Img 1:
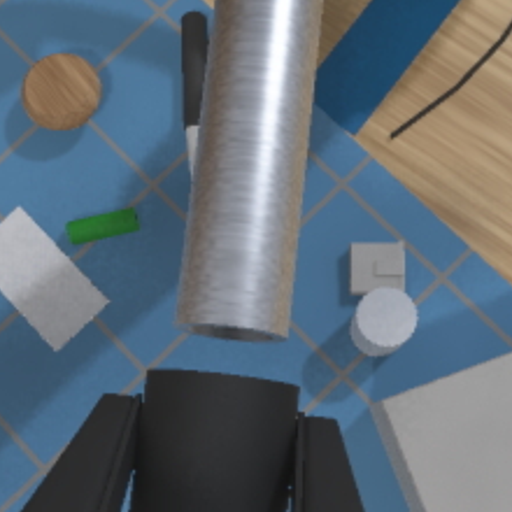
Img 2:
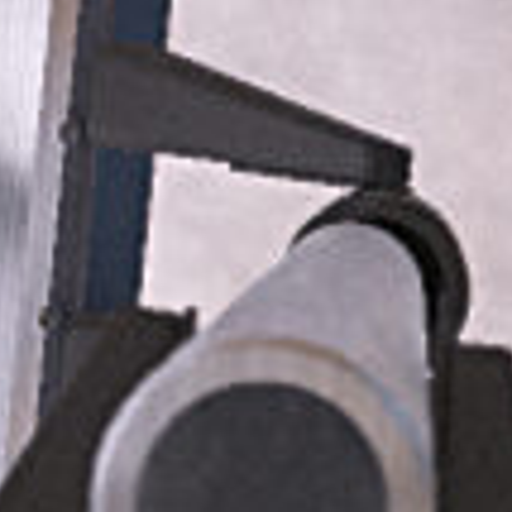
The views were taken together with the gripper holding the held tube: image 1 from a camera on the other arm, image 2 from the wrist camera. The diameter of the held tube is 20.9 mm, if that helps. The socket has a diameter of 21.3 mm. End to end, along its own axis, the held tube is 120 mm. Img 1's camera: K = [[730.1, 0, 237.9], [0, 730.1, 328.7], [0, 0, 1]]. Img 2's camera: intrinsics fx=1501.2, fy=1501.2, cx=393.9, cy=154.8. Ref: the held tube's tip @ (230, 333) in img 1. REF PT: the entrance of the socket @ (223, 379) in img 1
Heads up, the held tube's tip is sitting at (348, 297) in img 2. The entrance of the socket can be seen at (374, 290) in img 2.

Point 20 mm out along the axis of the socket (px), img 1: (235, 274)
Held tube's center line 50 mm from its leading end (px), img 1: (260, 76)
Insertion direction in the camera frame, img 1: [-0.11, 0.98, -0.14]
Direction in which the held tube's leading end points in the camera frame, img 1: [-0.11, 0.98, -0.14]
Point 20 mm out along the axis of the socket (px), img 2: (370, 306)
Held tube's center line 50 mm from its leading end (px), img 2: (327, 347)
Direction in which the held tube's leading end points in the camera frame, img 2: [0.01, -0.01, 1.00]
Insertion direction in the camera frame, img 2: [0.01, -0.01, 1.00]
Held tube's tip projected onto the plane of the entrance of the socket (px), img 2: (350, 291)
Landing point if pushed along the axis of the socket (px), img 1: (225, 378)
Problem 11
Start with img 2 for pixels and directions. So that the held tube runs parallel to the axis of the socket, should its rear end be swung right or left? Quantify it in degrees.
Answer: 0°
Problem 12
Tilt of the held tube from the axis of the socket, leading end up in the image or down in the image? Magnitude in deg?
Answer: 0°
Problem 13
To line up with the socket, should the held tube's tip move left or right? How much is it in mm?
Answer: Right, 3 mm
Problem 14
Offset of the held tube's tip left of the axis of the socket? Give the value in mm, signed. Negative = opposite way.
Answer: 3
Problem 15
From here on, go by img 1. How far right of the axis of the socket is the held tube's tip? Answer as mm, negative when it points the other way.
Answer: 0
